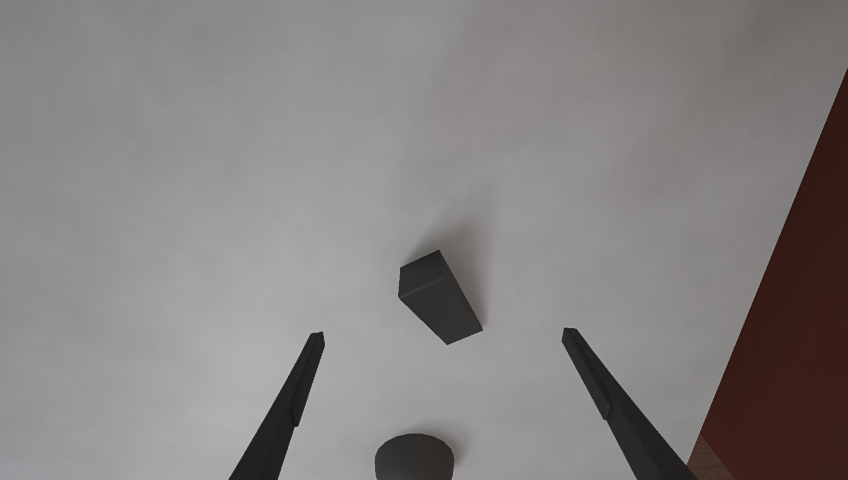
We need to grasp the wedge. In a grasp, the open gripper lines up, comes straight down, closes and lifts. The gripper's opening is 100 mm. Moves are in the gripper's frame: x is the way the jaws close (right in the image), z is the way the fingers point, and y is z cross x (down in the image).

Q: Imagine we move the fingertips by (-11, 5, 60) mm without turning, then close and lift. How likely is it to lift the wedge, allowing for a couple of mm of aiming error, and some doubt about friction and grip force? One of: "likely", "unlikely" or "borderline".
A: borderline

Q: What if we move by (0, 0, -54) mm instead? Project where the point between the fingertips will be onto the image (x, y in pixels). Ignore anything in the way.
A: (456, 460)

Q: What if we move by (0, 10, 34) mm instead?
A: (439, 308)

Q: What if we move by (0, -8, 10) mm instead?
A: (442, 305)

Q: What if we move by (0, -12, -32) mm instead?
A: (451, 373)

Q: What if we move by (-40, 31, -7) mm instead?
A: (353, 403)

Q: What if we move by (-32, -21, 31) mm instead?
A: (371, 257)
